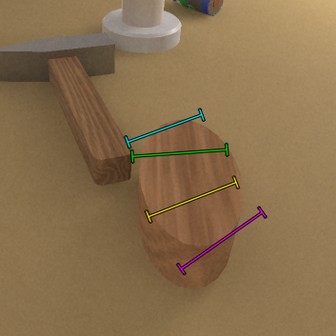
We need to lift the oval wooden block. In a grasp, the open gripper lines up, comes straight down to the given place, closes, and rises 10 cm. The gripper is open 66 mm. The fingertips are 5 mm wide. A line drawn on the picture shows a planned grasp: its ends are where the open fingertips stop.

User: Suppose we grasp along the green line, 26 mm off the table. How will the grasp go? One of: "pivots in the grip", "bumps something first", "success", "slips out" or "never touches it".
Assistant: success
